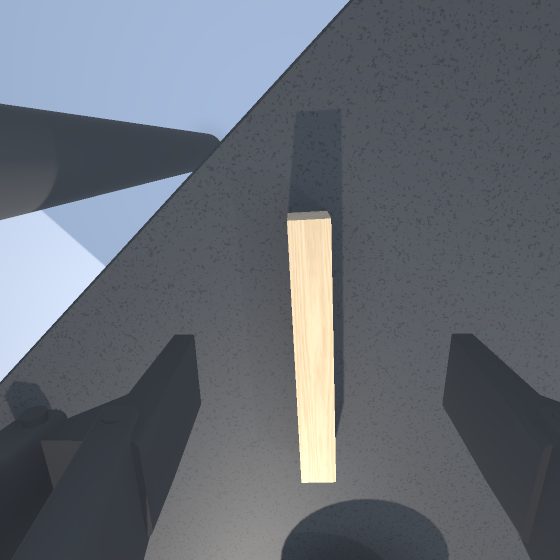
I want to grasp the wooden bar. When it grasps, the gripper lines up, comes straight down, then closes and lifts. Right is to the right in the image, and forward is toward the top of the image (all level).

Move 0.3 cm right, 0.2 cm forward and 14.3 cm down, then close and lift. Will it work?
No.

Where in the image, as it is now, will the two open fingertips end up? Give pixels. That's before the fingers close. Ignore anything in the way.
(254, 244) and (366, 243)

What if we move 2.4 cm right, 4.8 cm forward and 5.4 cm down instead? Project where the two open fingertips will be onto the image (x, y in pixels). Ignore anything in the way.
(287, 180) and (478, 177)

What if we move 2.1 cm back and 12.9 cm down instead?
(248, 286) and (363, 285)

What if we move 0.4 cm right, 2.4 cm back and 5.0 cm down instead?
(237, 356) and (403, 355)

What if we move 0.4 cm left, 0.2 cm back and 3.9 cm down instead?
(212, 320) and (397, 319)

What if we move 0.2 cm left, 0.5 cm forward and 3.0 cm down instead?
(211, 312) and (411, 311)

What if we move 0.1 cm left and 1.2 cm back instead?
(196, 407) and (436, 408)

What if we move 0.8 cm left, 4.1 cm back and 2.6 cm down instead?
(200, 427) and (384, 428)
